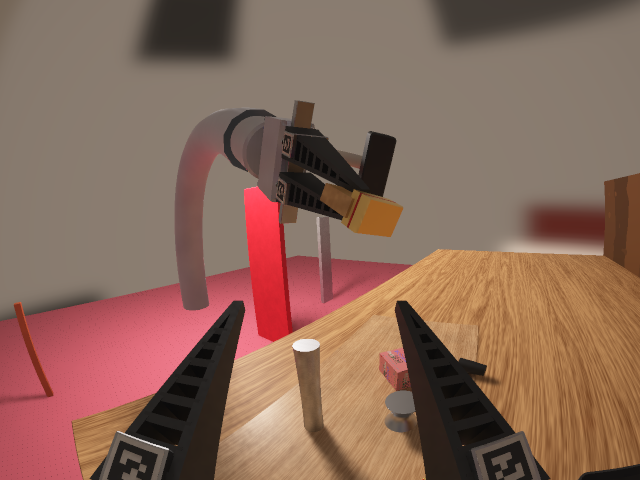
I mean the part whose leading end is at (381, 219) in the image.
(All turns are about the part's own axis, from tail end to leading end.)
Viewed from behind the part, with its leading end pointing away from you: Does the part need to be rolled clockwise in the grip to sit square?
yes
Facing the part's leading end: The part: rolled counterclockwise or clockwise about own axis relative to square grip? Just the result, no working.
clockwise
